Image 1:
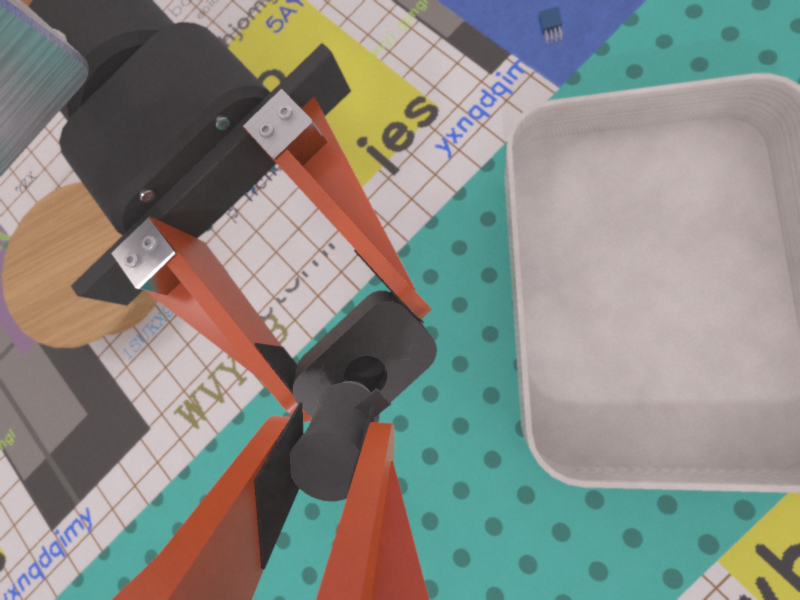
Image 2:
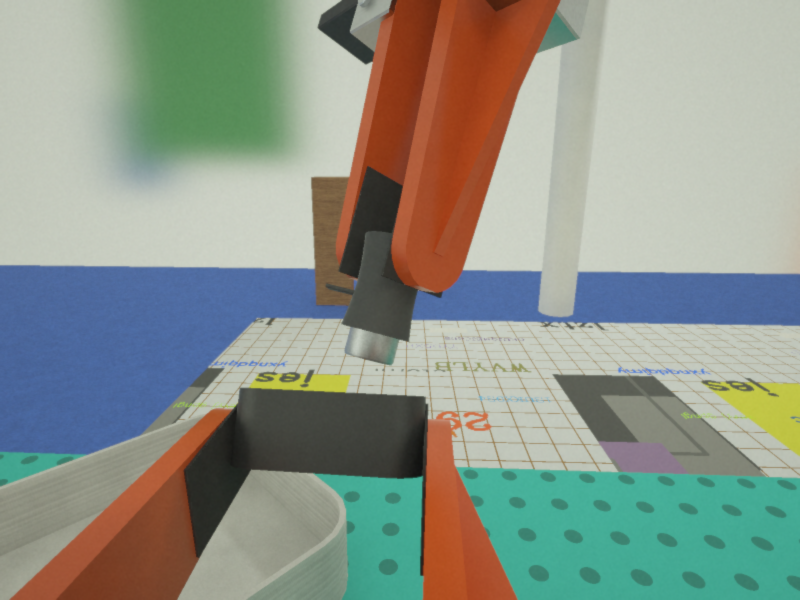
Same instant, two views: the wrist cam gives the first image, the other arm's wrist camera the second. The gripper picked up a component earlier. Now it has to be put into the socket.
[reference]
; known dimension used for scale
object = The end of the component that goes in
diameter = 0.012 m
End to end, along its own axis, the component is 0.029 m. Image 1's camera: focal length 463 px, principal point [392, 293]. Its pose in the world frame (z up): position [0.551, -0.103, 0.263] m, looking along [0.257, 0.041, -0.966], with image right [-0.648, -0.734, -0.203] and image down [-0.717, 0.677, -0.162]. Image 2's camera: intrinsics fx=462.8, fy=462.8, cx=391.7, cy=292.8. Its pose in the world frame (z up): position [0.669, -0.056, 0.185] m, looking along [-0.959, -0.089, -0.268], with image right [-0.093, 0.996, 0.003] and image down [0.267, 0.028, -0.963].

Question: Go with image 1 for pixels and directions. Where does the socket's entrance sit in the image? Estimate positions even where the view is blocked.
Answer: [365, 376]

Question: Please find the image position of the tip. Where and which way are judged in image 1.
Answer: [351, 400]

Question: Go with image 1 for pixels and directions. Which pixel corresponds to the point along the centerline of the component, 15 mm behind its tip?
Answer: [340, 431]

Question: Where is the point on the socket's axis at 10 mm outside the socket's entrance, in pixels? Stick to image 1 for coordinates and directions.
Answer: [368, 390]

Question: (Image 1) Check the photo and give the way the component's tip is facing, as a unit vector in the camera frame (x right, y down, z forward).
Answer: [0.10, -0.27, 0.96]

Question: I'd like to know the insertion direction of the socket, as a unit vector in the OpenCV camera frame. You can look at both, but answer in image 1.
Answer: [-0.13, -0.20, 0.97]

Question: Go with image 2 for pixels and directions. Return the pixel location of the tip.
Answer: [368, 359]

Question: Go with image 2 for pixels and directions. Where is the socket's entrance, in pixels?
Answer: [342, 392]

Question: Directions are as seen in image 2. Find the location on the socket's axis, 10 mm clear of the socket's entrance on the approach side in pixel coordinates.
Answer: [345, 349]

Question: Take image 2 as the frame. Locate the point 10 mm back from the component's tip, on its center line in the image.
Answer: [379, 318]

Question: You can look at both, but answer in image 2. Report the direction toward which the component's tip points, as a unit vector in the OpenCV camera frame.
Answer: [-0.25, 0.96, -0.10]

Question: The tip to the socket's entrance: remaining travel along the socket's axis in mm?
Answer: 8.0 mm

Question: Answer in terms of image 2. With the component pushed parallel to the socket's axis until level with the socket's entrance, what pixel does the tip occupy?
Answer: [366, 393]

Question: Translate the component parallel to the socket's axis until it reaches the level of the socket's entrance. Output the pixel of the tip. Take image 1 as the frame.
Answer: [350, 388]

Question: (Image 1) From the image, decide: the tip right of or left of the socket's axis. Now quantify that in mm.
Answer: 4.8 mm left

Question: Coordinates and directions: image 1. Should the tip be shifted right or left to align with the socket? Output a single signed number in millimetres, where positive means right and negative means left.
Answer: 4.8

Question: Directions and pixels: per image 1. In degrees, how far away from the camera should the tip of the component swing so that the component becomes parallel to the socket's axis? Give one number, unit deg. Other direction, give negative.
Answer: 2

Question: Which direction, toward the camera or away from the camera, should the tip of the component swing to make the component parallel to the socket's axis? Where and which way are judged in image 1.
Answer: away

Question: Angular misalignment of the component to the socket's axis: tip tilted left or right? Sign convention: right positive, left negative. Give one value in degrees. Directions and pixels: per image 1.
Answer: 14

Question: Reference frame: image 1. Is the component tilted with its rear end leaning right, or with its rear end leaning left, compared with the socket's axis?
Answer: left

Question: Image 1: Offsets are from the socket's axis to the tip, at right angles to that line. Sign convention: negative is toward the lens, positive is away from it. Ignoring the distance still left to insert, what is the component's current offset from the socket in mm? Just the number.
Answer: 2.8

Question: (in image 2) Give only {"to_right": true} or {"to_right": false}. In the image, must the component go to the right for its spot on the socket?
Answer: {"to_right": false}

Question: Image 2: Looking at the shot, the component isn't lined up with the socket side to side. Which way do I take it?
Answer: Left
